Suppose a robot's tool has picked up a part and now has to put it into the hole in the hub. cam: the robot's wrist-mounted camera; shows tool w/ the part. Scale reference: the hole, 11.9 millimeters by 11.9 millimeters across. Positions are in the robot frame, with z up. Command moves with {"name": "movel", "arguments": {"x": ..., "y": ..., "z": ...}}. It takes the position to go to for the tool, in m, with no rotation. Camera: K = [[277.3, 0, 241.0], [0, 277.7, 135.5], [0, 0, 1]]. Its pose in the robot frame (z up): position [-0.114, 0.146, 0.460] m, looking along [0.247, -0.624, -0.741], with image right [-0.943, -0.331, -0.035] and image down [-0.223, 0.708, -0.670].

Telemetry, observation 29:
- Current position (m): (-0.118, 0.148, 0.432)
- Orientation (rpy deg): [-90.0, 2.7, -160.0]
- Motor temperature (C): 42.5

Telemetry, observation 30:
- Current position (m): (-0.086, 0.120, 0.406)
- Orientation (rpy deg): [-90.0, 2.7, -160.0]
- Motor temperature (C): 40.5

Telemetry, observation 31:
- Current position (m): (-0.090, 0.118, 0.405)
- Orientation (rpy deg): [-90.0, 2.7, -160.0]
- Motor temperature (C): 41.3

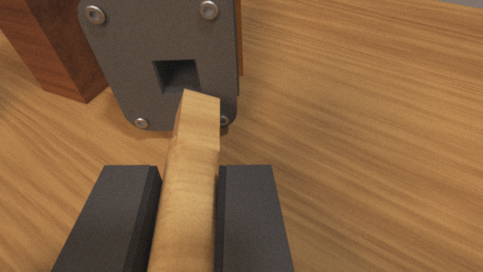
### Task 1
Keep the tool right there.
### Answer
{"name": "movel", "arguments": {"x": -0.090, "y": 0.118, "z": 0.405}}
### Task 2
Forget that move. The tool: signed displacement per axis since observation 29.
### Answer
(0.028, -0.030, -0.027)
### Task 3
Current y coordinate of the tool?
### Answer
0.118 m
